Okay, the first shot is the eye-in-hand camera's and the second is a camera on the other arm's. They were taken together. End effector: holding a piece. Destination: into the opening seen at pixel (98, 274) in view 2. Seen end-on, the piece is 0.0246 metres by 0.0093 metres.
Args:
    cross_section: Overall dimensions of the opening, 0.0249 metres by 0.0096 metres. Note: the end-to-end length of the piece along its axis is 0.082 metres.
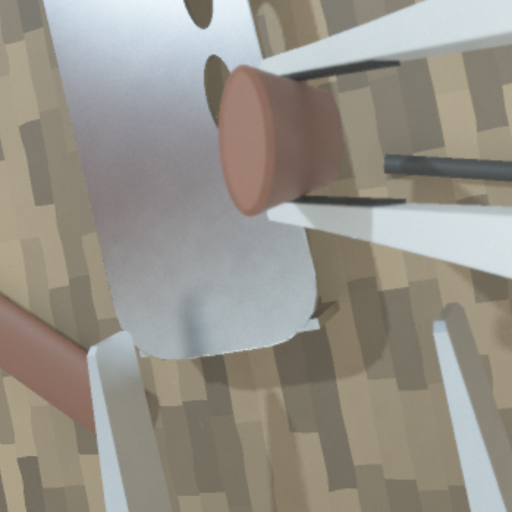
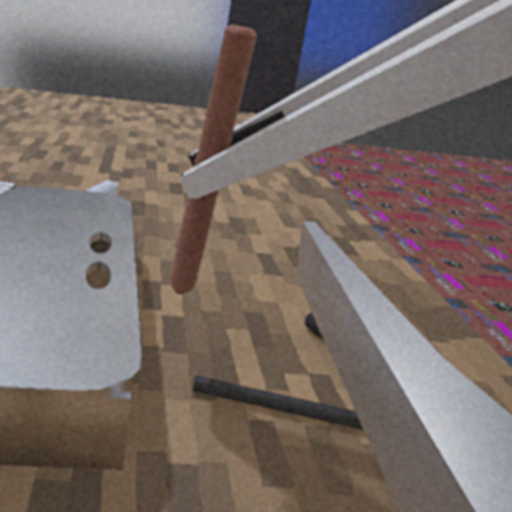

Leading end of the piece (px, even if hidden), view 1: [325, 137]
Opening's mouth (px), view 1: [221, 96]
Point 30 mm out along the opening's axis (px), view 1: [177, 92]
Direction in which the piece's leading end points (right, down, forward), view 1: [0.31, -0.04, 0.95]
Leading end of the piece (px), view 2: [182, 280]
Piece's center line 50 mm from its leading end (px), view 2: [216, 137]
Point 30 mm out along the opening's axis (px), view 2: [104, 197]
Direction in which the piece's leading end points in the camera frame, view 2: [-0.19, 0.90, 0.40]
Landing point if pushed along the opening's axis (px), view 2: [179, 303]
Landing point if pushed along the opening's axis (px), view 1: [333, 137]
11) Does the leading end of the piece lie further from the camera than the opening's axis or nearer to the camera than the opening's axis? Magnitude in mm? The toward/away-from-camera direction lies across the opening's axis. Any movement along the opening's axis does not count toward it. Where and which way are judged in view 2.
Nearer, 17.1 mm
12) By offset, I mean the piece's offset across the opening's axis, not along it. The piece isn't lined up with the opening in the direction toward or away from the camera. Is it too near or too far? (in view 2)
Too near
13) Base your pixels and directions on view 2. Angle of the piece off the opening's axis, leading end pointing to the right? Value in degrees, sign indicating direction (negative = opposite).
-5
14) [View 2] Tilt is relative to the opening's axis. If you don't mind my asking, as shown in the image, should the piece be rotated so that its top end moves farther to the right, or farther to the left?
Its top end should move 5° farther to the left.
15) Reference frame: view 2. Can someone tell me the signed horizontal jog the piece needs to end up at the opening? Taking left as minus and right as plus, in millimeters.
-30.0 mm
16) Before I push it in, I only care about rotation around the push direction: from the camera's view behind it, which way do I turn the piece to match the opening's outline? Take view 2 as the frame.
Counterclockwise
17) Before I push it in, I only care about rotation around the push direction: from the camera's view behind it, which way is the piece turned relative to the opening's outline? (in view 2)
Clockwise
